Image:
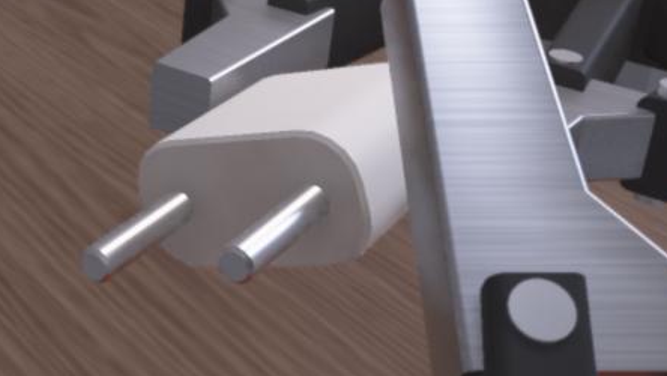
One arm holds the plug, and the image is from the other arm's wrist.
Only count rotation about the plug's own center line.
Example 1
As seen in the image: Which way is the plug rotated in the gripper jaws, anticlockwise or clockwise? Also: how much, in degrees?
22° anticlockwise
